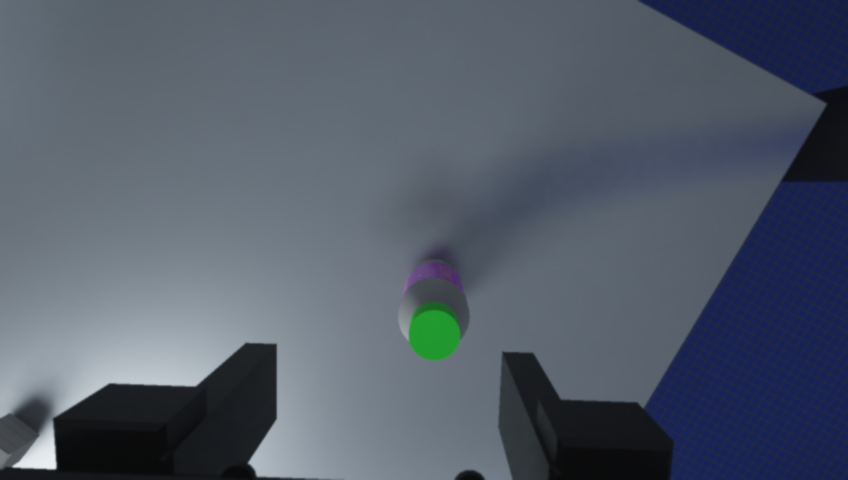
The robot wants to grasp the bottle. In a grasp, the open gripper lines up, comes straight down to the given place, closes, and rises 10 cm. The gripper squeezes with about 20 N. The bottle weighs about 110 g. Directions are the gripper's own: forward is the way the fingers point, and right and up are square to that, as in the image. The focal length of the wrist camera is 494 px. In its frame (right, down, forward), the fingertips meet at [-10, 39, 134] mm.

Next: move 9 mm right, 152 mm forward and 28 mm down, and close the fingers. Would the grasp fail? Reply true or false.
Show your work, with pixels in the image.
Open fingertips: [373, 322] and [476, 325]
Their height above the table: 102 mm
Way in: clear.
The fingers overlap it by 22 mm from their tips.
Width at the pads: 29 mm
Once gripped, the pads press on it head-on.
Weight: about 110 g
Center of mass: [433, 303], 0 mm horizontally from the middle of where it's gripped
The pads can hold that.
Answer: false
